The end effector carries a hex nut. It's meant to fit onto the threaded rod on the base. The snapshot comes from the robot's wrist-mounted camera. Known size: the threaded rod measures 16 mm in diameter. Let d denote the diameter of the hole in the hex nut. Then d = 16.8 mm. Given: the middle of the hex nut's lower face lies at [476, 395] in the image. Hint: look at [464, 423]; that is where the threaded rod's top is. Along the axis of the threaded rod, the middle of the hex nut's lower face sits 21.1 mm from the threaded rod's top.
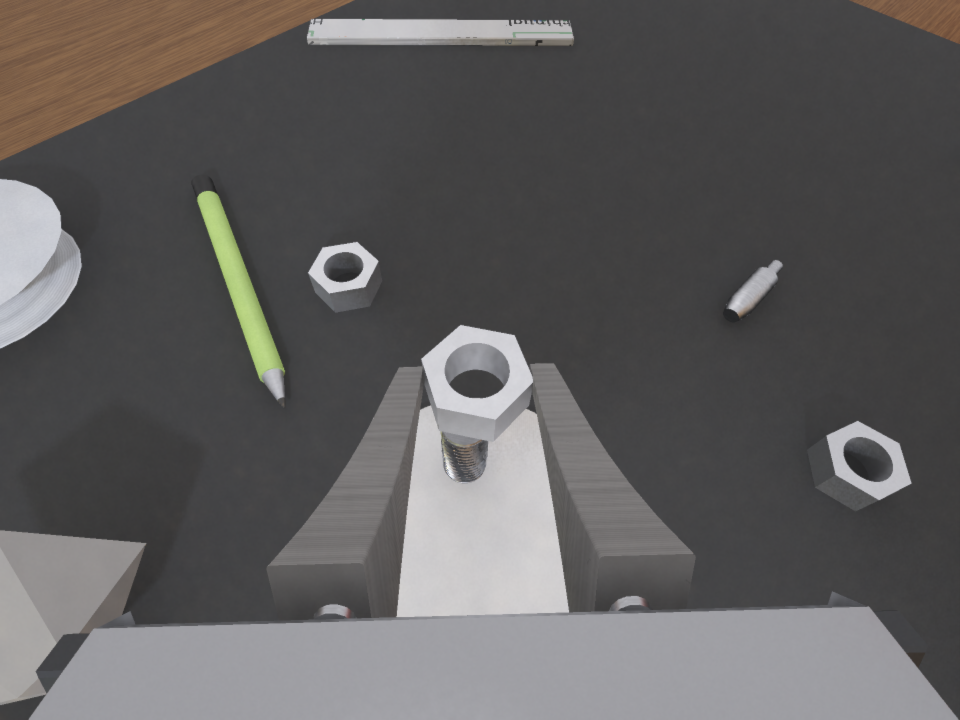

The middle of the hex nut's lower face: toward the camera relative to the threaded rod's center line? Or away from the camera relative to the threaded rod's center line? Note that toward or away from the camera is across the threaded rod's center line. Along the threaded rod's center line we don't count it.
toward
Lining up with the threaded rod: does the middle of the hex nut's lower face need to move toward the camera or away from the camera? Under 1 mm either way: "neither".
away
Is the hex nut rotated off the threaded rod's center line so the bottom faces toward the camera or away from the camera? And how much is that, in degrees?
toward, 1 deg
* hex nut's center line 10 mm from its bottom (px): [476, 377]
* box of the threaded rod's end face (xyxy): [441, 402, 488, 444]
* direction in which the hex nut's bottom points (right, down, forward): [-0.02, 0.54, 0.84]
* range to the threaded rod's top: 17.4 cm
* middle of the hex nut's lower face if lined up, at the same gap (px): [465, 391]
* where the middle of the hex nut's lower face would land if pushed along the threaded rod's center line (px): [474, 427]
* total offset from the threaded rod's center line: 3.4 mm
